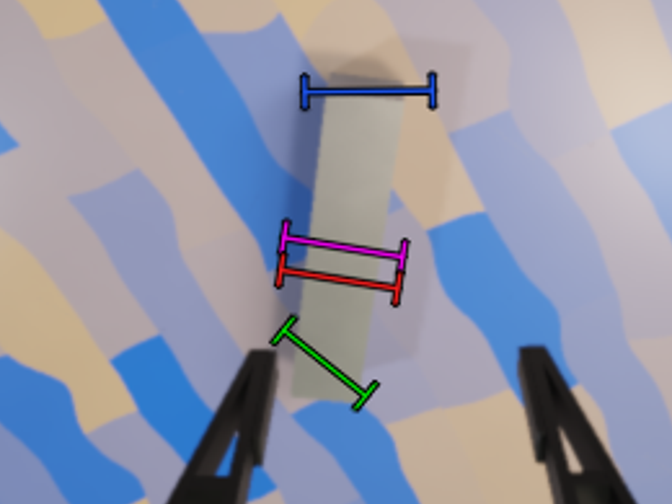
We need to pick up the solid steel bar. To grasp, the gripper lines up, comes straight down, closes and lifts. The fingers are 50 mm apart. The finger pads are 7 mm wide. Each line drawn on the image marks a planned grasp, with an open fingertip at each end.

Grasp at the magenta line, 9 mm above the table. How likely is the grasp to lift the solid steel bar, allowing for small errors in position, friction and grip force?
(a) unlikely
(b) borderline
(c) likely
c
